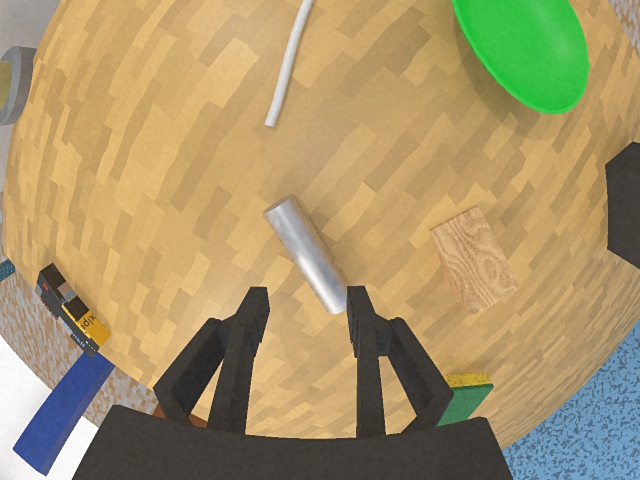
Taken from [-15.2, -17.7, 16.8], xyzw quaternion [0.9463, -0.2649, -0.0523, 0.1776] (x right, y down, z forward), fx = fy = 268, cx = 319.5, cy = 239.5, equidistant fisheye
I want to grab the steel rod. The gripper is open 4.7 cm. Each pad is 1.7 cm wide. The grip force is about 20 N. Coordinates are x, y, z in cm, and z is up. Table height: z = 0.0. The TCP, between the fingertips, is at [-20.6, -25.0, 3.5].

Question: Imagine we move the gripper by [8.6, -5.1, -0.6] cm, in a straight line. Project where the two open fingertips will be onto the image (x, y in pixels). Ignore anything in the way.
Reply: [426, 289] and [485, 284]

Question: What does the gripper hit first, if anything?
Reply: The wedge
